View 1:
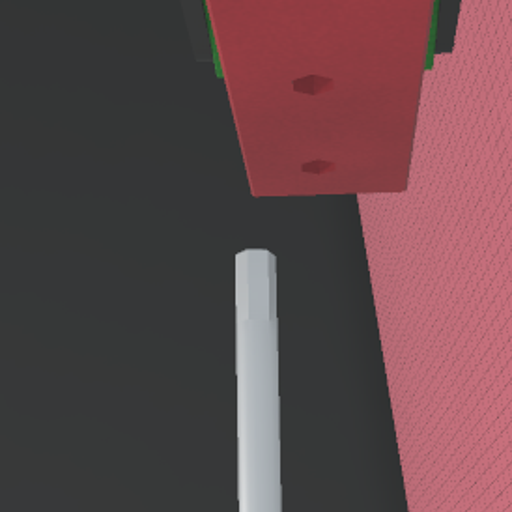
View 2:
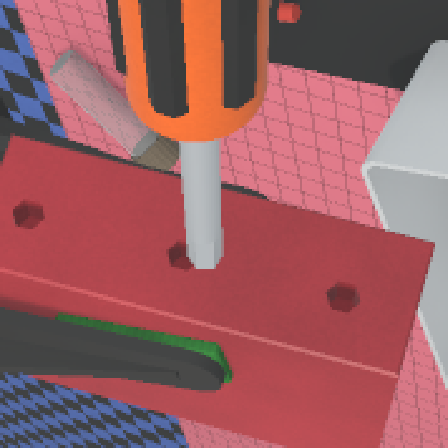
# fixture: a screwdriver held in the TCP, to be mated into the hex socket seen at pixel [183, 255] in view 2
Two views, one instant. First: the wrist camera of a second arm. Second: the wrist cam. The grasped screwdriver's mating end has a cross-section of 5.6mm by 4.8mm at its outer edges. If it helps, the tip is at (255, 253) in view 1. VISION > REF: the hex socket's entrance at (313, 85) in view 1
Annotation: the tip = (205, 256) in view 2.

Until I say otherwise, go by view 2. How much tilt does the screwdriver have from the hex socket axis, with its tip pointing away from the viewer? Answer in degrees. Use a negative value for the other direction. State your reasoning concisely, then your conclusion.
Tip at (205, 256)
50 mm back along its center line: (196, 87)
If it were straight, that would be at (196, 87)
The difference has a component of 0.0 px away from the viewer
At about 6.77 px/mm, that's 0.0 / 6.77 = 0.0 mm
Its rear end leans asin(0.0 / 50) = 0° that way
Answer: 0

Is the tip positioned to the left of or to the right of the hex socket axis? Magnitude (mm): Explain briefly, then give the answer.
Tip at (205, 256), hex socket at (183, 255)
Gap along the axis ≈ 20.9 mm
Pushed straight in, it lands at (207, 309)
Its miss has a component of 20.7 px to the right
Scale that way ≈ 5.74 px/mm
Offset = 20.7 / 5.74 = 3.6 mm
Answer: Right, 3.6 mm

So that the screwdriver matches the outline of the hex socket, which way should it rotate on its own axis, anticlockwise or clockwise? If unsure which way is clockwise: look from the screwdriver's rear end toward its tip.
Clockwise

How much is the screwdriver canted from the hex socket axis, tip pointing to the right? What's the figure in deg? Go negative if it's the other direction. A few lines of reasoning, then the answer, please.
Tip at (205, 256)
50 mm back along its center line: (196, 87)
If it were straight, that would be at (196, 87)
The difference has a component of 0.0 px to the left
At about 7.77 px/mm, that's 0.0 / 7.77 = 0.0 mm
Its rear end leans asin(0.0 / 50) = 0° that way
Answer: 0

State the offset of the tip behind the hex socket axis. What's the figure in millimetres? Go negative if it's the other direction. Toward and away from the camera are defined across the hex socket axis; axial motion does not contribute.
-10.6

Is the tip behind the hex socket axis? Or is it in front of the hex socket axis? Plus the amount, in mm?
In front, 10.6 mm
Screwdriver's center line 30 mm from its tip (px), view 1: (259, 470)
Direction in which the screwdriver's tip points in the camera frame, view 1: [-0.03, -0.99, 0.16]
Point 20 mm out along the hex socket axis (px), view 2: (179, 201)
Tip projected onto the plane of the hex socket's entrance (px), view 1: (252, 109)
